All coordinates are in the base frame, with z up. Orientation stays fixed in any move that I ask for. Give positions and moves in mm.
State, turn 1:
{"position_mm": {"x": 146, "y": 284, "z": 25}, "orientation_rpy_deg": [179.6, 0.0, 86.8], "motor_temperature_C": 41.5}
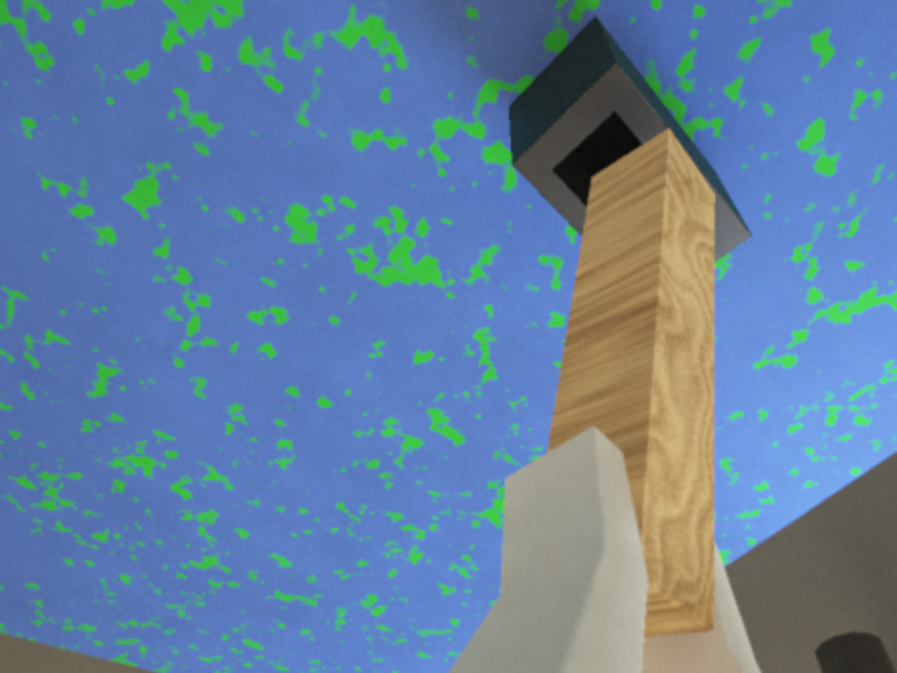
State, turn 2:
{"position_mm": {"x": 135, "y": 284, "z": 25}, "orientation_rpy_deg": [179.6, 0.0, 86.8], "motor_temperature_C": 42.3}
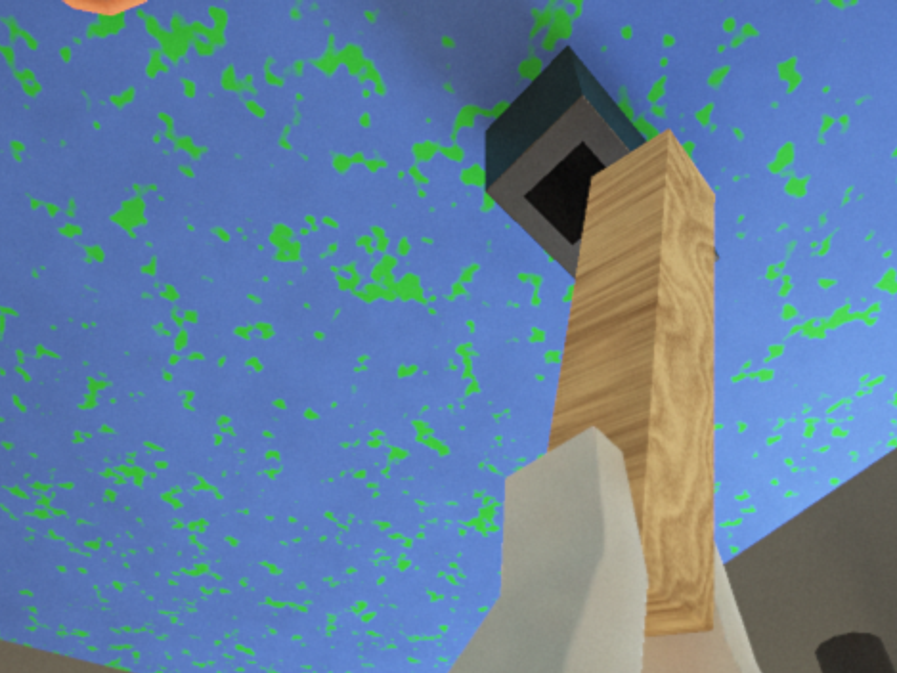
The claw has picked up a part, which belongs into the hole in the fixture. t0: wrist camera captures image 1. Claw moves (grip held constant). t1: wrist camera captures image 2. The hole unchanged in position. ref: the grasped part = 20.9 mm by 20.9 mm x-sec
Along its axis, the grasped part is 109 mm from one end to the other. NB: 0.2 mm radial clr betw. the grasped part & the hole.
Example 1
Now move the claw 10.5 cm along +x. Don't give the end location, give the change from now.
{"x": 105, "y": 0, "z": 0}

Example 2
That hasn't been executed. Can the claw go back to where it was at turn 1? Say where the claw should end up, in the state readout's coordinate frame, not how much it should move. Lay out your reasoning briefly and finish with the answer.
Now at {"x": 135, "y": 284, "z": 25}
Move by {"x": 11, "y": 0, "z": 0}
x: 135 + 11 = 146
y: 284 + 0 = 284
z: 25 + 0 = 25
Final answer: {"x": 146, "y": 284, "z": 25}
